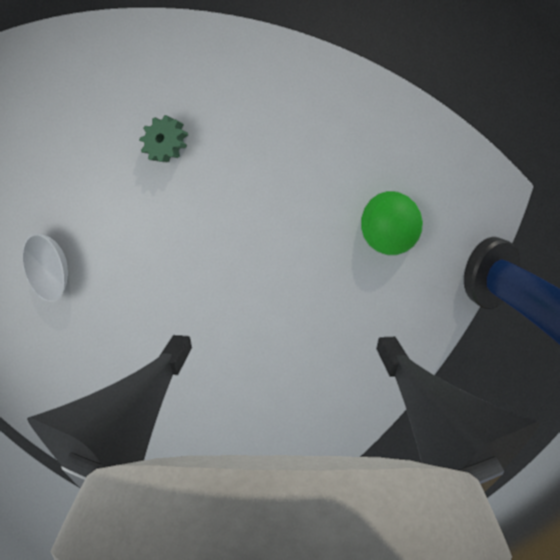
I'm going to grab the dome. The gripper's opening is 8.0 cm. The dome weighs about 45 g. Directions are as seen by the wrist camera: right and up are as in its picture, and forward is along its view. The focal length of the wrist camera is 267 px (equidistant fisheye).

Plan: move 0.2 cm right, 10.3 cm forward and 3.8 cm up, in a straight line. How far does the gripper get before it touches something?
All the way

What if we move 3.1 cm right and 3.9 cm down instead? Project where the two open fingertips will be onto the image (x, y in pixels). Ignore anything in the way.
(263, 424) and (425, 412)

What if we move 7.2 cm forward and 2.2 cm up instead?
(224, 287) and (341, 288)
